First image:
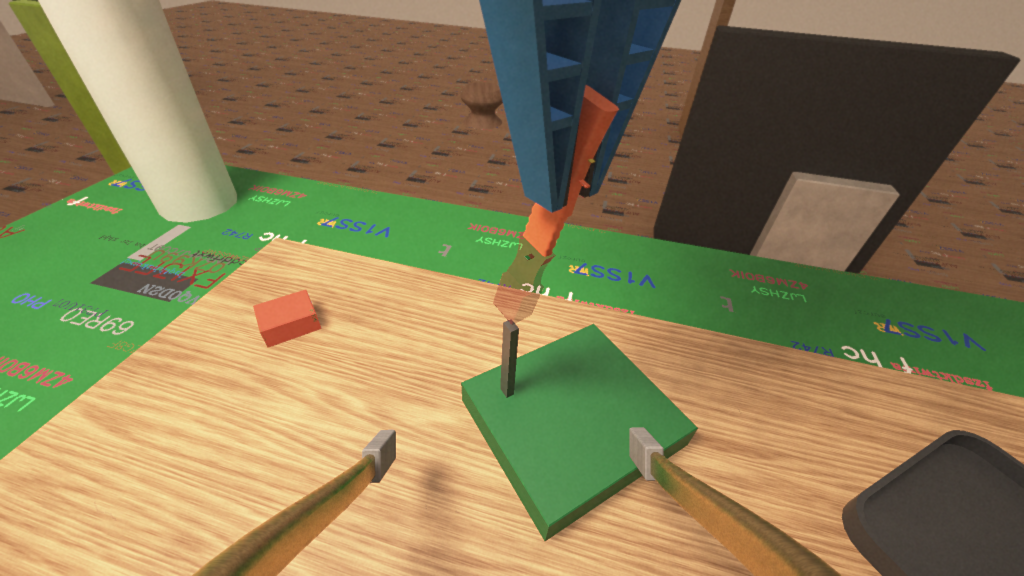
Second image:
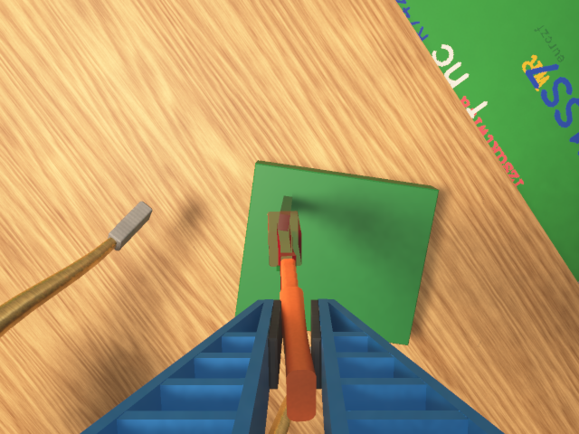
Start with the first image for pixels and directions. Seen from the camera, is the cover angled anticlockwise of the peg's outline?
Yes
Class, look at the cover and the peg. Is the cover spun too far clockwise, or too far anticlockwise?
anticlockwise
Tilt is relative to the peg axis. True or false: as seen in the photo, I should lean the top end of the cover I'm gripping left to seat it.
True
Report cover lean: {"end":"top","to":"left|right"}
{"end":"top","to":"right"}
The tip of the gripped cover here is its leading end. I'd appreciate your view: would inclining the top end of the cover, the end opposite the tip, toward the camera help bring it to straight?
No
